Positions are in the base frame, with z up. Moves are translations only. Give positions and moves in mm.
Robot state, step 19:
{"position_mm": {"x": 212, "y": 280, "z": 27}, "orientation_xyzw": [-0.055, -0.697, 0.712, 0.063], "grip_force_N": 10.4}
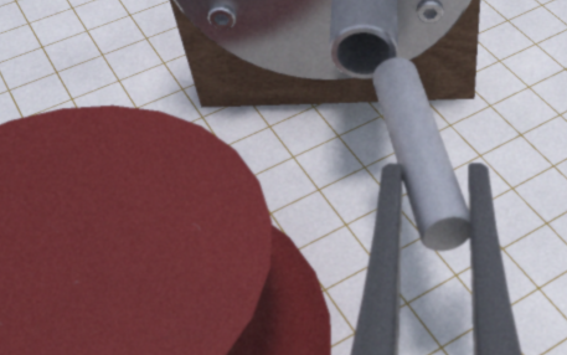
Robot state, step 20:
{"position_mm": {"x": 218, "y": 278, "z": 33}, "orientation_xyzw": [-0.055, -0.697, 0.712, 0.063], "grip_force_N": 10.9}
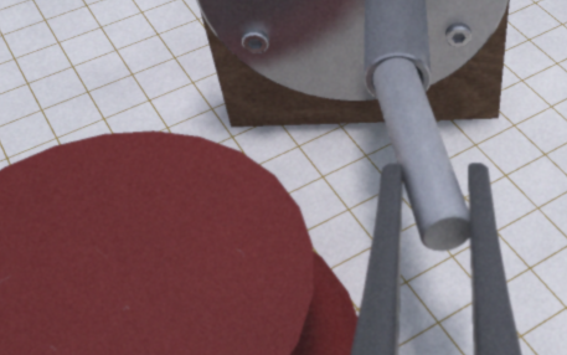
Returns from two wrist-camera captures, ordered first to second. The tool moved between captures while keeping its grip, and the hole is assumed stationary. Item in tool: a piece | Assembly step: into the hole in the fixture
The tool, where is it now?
{"x": 218, "y": 278, "z": 33}
